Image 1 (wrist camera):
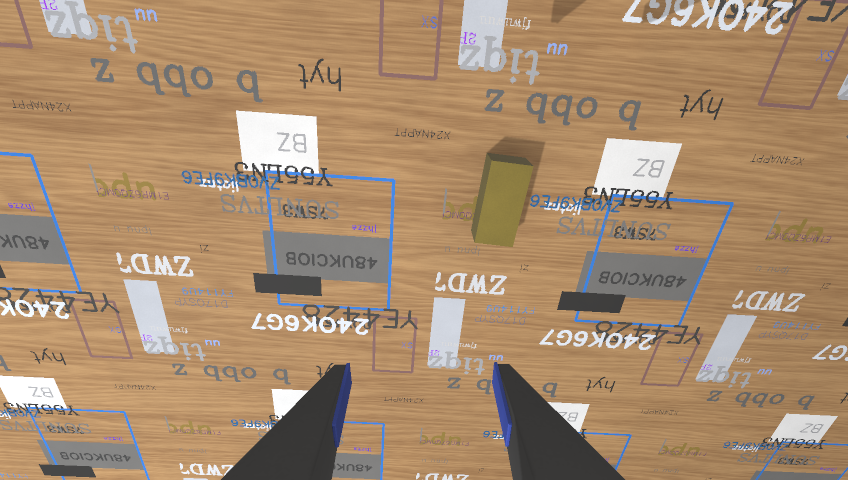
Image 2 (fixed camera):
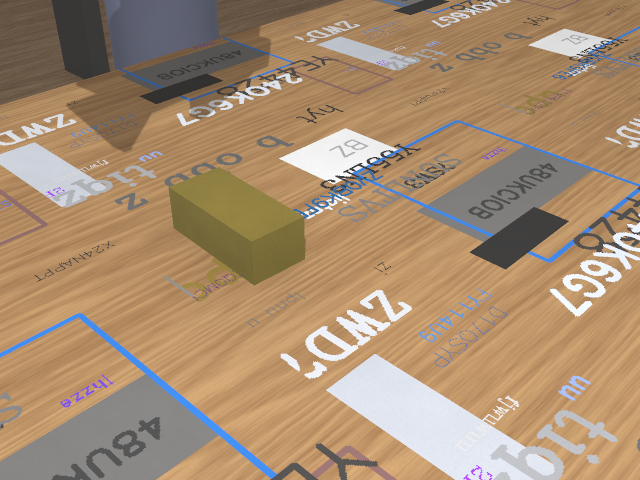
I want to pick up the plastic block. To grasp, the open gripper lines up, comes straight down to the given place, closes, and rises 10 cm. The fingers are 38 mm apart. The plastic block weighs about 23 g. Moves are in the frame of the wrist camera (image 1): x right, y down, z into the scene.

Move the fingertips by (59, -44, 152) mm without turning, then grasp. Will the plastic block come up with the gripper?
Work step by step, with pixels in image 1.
Open fingertips: (484, 226) and (542, 226)
Their height above the table: 9 mm
Way in: a finger hits the plastic block at (486, 238).
Answer: No
